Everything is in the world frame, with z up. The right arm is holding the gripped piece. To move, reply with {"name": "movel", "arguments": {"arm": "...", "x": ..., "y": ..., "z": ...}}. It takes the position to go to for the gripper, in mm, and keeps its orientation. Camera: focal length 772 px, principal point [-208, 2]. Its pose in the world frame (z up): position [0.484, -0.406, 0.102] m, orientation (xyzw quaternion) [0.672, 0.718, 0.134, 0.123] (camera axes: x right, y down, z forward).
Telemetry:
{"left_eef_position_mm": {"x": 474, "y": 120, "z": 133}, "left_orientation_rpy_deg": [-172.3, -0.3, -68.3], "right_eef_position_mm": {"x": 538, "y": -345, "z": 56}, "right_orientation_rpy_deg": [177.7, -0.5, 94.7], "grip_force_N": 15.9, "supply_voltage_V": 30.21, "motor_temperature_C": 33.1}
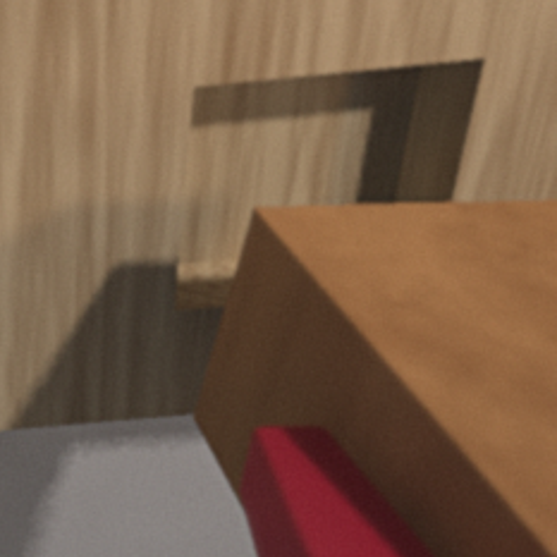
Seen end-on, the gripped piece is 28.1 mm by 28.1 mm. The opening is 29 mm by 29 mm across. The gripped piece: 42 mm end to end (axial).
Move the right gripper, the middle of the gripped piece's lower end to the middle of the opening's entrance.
{"name": "movel", "arguments": {"arm": "right", "x": 530, "y": -345, "z": 47}}
